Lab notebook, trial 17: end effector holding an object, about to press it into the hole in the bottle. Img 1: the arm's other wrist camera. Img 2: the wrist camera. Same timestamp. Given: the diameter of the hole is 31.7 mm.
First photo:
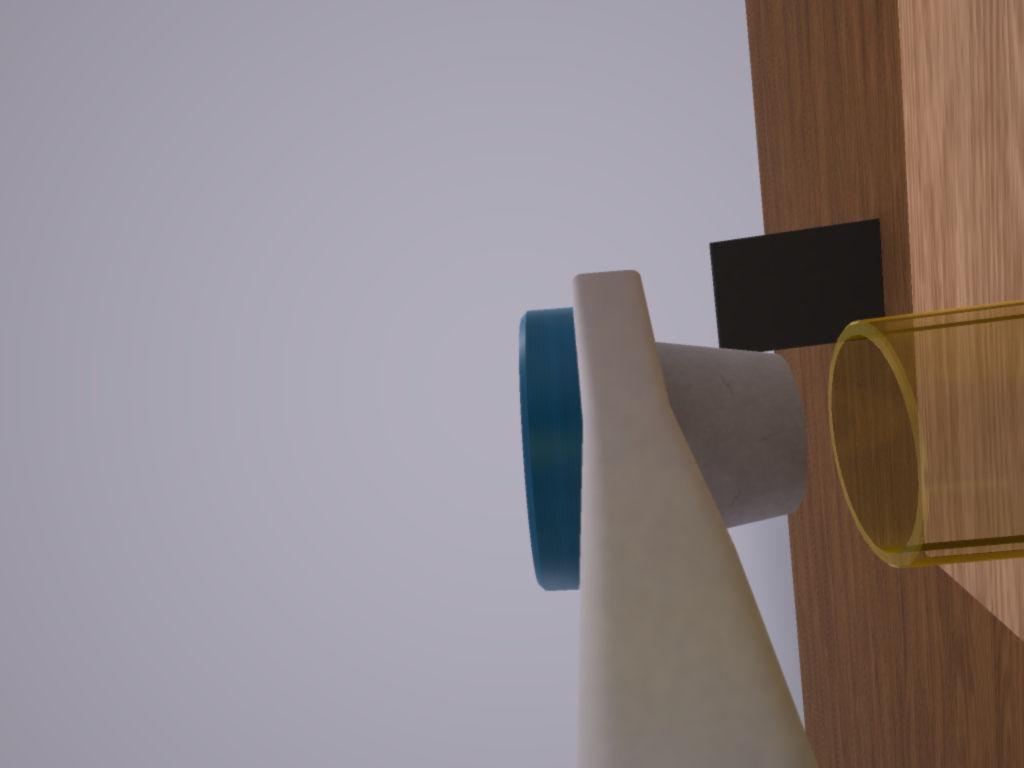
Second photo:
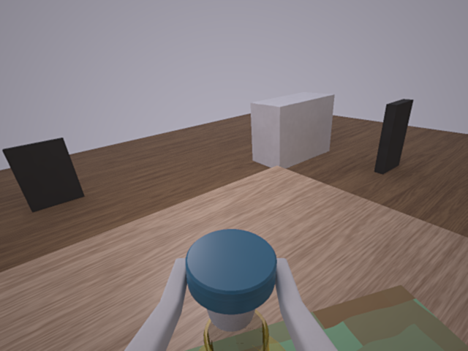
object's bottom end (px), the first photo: (779, 432)
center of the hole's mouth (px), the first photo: (868, 442)
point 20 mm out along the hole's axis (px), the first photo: (728, 457)
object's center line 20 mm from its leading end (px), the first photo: (649, 441)
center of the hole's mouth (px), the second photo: (235, 331)
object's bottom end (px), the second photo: (231, 310)
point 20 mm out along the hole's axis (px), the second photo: (233, 306)
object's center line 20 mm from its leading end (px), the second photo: (231, 283)
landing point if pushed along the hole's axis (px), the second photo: (232, 323)
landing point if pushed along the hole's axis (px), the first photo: (855, 424)
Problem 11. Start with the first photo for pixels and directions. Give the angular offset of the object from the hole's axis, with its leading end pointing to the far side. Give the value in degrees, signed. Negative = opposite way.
+3
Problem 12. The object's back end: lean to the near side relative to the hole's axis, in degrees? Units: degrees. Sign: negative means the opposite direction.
+3
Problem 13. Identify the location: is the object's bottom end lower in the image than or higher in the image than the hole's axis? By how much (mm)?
2.8 mm higher
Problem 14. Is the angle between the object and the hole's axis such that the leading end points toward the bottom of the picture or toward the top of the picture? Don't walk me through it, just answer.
down
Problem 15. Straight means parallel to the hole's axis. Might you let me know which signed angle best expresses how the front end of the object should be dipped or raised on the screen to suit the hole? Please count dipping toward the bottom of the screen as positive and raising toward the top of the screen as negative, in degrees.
-3°
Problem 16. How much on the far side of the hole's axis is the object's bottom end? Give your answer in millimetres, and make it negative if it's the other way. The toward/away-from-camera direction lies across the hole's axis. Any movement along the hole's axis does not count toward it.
+4.4
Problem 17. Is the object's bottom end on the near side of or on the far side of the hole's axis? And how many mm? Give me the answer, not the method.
4.4 mm to the far side
